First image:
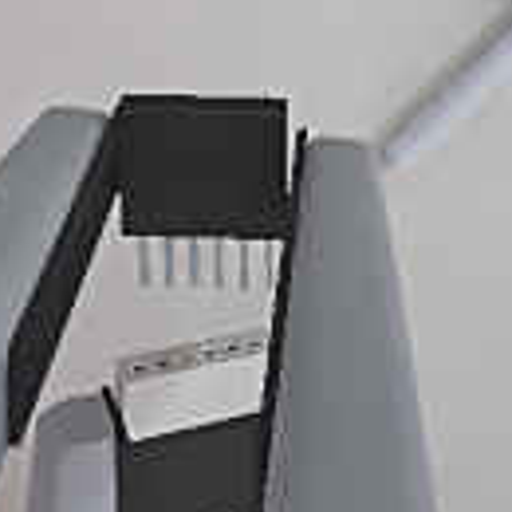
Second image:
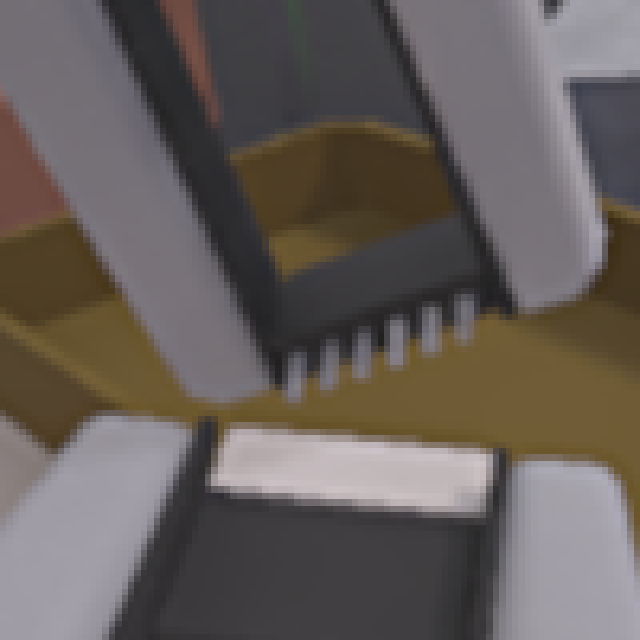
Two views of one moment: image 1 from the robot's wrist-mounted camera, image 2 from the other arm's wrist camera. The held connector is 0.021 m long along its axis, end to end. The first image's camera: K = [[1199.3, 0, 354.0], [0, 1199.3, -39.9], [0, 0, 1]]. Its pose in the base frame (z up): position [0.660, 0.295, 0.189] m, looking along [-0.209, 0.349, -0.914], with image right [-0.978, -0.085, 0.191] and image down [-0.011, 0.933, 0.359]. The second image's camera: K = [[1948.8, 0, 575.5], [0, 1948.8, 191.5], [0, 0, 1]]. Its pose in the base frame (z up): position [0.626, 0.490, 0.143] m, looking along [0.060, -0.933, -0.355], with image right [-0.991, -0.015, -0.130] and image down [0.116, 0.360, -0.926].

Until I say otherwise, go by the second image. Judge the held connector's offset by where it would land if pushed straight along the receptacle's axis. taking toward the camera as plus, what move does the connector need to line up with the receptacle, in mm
-2.3 mm
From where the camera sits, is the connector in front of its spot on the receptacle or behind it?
in front
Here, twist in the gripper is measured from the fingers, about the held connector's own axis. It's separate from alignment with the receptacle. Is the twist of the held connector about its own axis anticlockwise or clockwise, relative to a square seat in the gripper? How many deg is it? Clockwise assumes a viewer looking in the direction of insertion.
0°
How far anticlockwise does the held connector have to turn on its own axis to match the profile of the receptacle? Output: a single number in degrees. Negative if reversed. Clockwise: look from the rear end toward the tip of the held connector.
26
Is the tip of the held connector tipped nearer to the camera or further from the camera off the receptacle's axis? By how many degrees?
nearer, 2°
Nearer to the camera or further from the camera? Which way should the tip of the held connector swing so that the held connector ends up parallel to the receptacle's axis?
further
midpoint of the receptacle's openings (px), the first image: (197, 354)
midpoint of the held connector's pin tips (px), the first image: (207, 286)
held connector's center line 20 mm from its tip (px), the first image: (202, 109)
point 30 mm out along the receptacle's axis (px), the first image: (208, 102)
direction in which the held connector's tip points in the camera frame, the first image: [-0.02, 0.94, 0.34]
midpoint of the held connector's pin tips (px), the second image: (378, 366)
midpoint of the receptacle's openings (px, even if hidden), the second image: (358, 469)
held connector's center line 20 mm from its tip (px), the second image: (391, 261)
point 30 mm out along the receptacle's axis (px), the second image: (404, 284)
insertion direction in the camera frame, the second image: [-0.02, 0.35, -0.94]
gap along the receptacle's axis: 0.0103 m
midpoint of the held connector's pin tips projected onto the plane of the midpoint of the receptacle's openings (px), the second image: (360, 436)
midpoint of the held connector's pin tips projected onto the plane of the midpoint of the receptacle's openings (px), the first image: (203, 368)
